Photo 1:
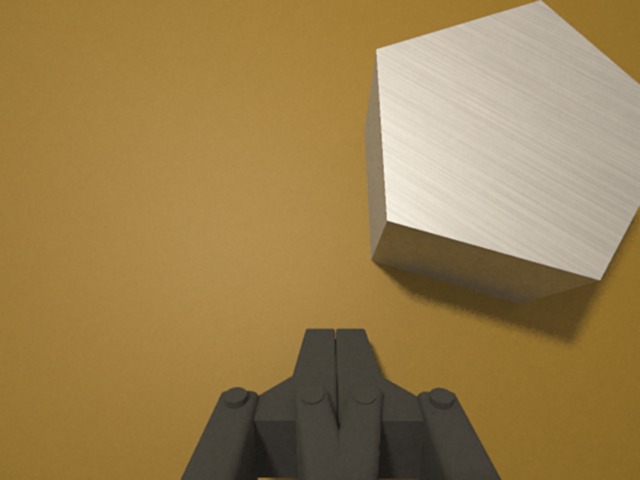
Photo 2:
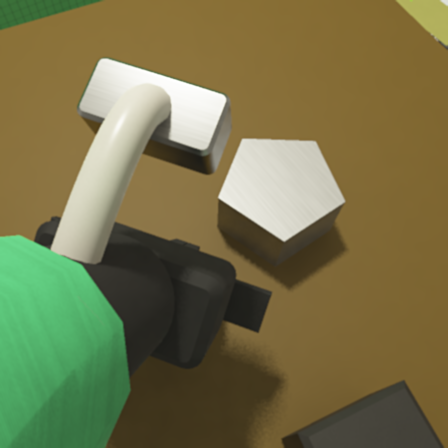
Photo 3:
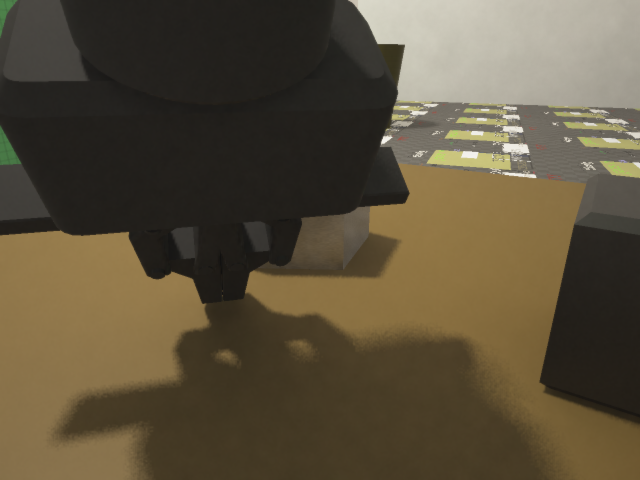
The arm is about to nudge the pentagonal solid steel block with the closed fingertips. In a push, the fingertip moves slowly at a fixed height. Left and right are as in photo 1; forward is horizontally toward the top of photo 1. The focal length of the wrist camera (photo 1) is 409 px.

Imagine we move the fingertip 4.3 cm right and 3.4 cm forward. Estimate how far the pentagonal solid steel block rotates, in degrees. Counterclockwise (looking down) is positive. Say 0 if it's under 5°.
17

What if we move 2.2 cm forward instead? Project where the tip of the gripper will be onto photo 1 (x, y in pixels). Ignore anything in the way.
(334, 272)
